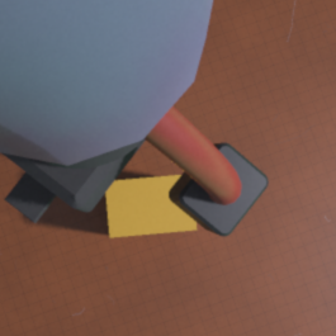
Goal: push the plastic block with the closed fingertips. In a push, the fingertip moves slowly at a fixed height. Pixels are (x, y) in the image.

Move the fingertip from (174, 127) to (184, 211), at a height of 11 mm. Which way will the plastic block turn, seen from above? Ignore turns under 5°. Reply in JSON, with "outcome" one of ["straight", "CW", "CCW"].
{"outcome": "CW"}
